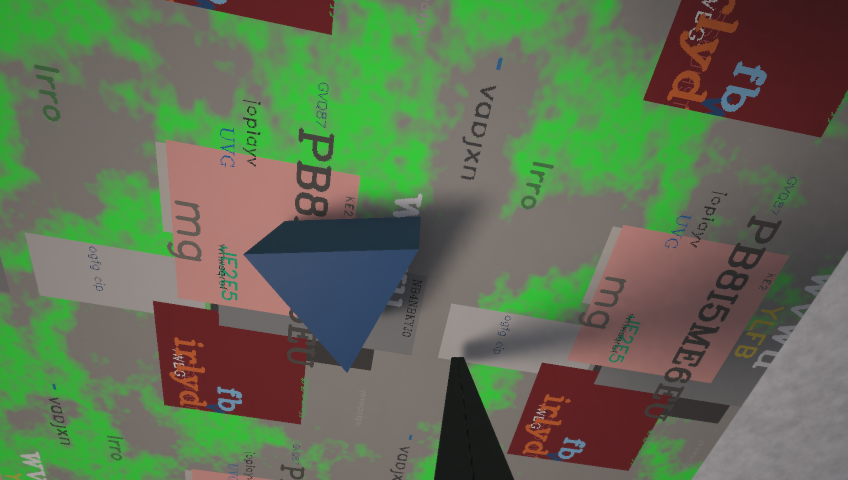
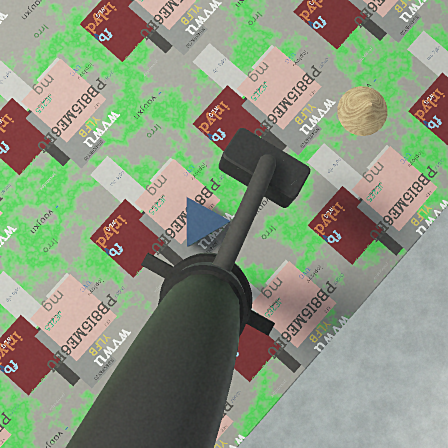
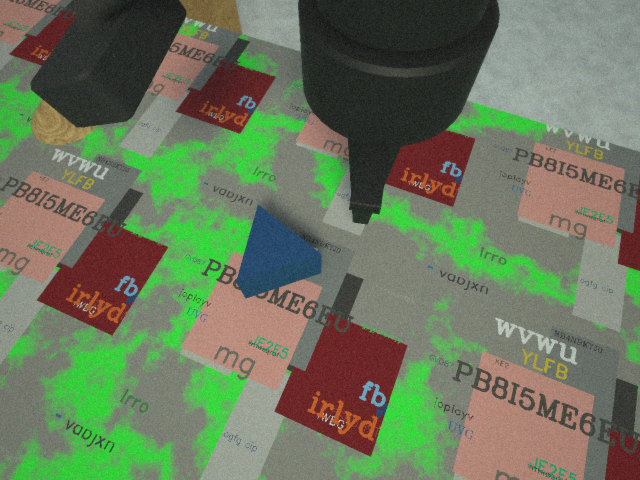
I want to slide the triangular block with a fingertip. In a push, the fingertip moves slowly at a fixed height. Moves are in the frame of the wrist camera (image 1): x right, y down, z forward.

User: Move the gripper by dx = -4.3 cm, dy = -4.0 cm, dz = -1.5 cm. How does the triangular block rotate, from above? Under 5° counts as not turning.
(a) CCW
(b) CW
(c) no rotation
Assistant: b

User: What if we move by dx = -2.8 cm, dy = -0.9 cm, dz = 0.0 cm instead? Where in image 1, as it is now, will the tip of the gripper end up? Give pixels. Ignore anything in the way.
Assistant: (393, 344)
